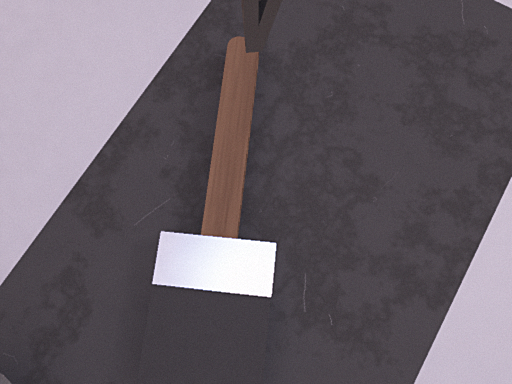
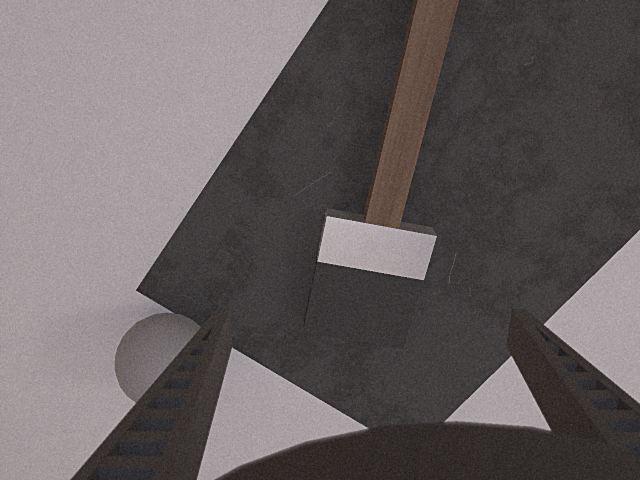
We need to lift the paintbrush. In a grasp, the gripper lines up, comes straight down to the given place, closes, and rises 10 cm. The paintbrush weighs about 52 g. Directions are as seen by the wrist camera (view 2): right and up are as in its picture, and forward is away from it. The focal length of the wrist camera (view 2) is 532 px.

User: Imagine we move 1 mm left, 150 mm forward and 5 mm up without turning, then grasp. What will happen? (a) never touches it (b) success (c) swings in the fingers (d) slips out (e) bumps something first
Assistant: e

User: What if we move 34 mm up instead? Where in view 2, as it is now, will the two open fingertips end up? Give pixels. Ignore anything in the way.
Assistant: (231, 200) and (509, 200)

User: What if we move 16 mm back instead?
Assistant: (220, 337) and (532, 338)

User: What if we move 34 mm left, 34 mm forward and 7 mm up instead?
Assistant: (144, 288) and (368, 288)

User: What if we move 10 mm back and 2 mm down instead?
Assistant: (224, 344) and (523, 344)
